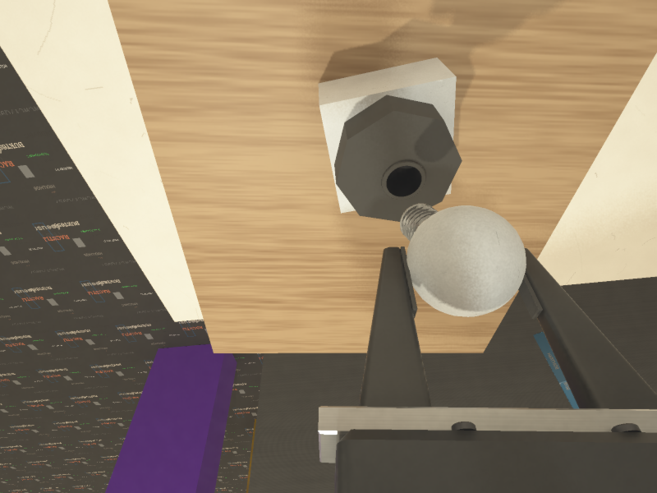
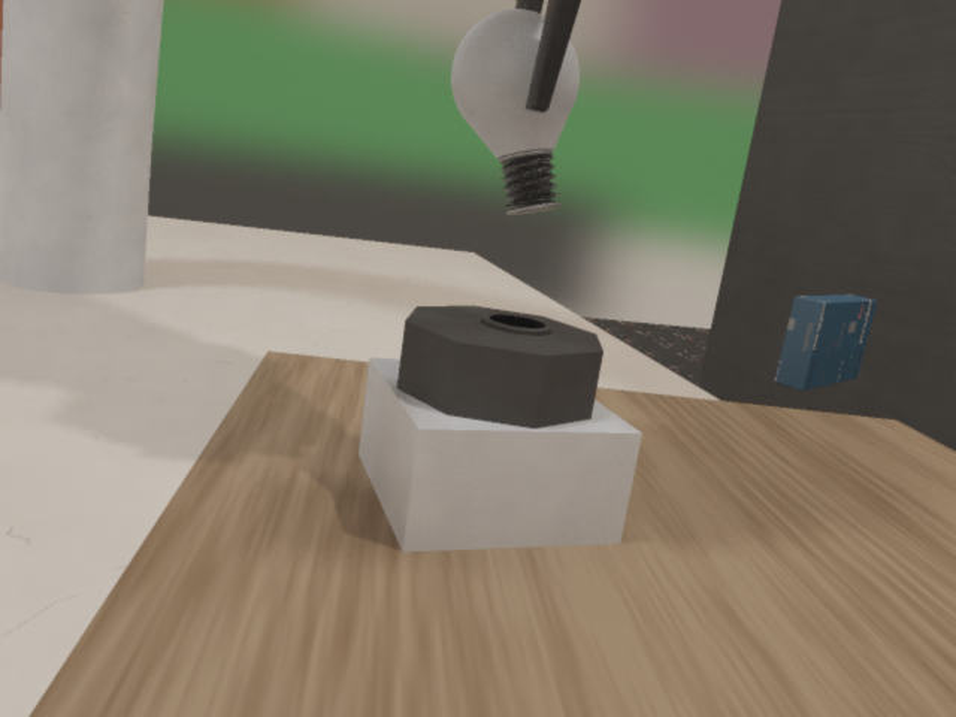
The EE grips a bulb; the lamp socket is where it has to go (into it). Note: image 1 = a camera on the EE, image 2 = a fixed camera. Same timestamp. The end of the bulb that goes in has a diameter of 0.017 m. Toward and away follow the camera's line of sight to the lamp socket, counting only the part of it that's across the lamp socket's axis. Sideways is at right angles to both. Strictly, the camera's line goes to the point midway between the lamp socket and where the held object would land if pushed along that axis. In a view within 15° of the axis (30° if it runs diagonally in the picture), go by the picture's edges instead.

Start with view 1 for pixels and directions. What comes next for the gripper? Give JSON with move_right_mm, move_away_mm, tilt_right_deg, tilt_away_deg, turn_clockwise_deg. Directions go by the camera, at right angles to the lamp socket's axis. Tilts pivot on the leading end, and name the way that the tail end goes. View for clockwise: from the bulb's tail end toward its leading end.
{"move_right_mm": 0.4, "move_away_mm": 0.8, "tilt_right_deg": -14, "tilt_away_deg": 11, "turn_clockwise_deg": 0}
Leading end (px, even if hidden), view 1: [417, 220]
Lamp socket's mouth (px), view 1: [403, 181]
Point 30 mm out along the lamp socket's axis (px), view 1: [416, 216]
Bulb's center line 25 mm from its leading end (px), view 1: [444, 244]
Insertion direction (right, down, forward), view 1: [-0.02, -0.67, 0.75]
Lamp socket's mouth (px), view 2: [517, 321]
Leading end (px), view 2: [533, 211]
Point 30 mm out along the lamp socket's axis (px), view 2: [532, 224]
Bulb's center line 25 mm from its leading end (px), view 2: [521, 126]
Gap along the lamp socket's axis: 34 mm
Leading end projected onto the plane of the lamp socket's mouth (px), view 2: [516, 321]
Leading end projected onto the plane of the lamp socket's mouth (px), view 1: [402, 180]
